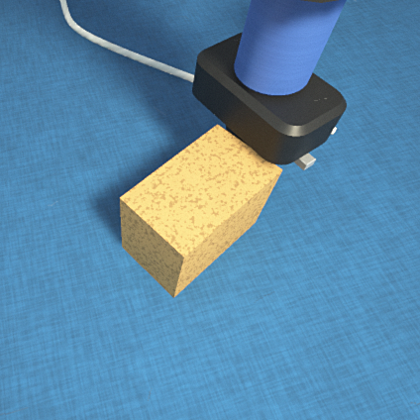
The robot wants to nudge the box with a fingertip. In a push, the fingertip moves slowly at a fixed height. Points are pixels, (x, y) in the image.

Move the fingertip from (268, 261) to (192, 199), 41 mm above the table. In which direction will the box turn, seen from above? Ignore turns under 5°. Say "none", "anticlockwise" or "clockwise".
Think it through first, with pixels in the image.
In the image, it goes mostly left.
The center of mass is at (195, 211). Projected to the push's height, it's at (197, 203).
The push's line passes through the center of mass.
Pushing left, through the center of mass, slides it with almost no turn.
Answer: none
